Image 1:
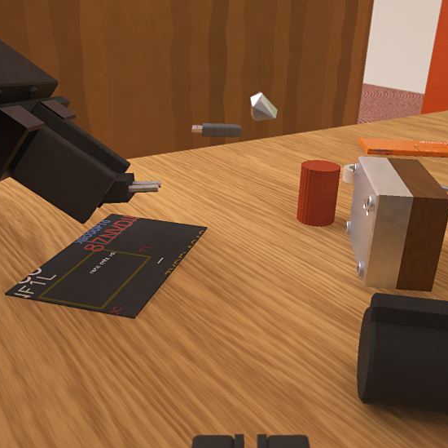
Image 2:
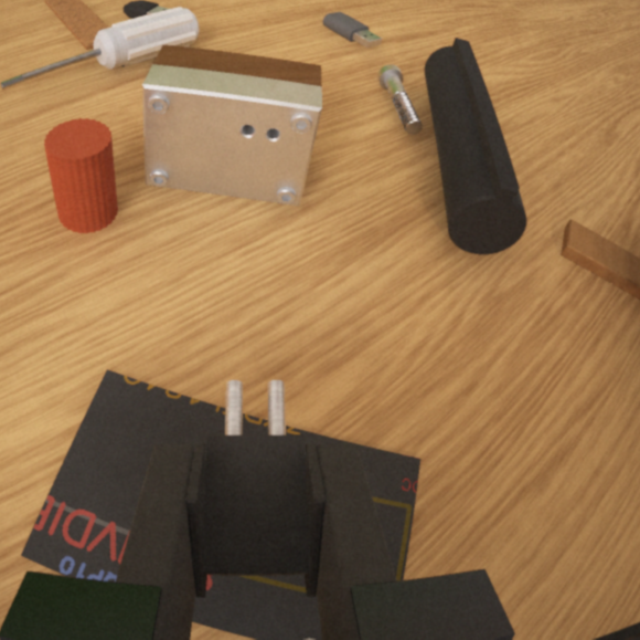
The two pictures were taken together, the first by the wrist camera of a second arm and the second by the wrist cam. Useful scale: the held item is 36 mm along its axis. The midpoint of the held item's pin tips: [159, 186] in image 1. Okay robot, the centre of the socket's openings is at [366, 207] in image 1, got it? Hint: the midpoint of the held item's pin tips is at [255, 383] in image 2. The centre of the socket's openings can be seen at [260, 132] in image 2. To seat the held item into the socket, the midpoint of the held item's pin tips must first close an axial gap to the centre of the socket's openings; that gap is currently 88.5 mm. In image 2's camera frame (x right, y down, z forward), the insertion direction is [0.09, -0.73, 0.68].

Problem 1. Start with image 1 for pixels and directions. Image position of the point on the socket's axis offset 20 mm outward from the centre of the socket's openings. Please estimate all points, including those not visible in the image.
[319, 204]
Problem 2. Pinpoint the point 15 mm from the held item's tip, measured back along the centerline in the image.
[123, 187]
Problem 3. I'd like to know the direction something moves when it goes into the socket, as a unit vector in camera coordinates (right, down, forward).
[1.00, 0.07, -0.04]
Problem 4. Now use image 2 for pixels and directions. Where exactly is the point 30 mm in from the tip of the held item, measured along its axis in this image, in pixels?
[255, 539]
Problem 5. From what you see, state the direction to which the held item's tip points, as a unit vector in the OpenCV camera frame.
[0.00, -0.79, 0.62]
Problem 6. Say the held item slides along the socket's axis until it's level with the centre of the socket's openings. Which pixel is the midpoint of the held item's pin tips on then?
[280, 121]
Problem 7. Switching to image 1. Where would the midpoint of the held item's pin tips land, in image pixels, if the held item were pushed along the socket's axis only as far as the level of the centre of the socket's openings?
[370, 199]
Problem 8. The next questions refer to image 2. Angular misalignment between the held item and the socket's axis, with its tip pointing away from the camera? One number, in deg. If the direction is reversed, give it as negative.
-5
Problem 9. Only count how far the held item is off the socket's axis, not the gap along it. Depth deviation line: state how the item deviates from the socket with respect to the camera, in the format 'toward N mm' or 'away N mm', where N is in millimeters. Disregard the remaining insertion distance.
toward 5.3 mm
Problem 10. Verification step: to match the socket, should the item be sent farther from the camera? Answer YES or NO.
YES
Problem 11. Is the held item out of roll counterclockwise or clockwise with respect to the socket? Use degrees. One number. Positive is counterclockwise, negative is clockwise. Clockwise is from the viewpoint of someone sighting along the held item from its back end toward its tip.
+6
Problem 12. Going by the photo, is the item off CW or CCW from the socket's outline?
It's off 6° CCW.
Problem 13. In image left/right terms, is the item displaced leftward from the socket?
No
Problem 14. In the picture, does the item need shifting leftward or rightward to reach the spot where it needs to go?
It needs shifting leftward.
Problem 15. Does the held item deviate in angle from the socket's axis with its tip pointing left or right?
Left
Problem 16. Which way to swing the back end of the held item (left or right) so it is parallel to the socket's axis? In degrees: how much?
Left, 6°
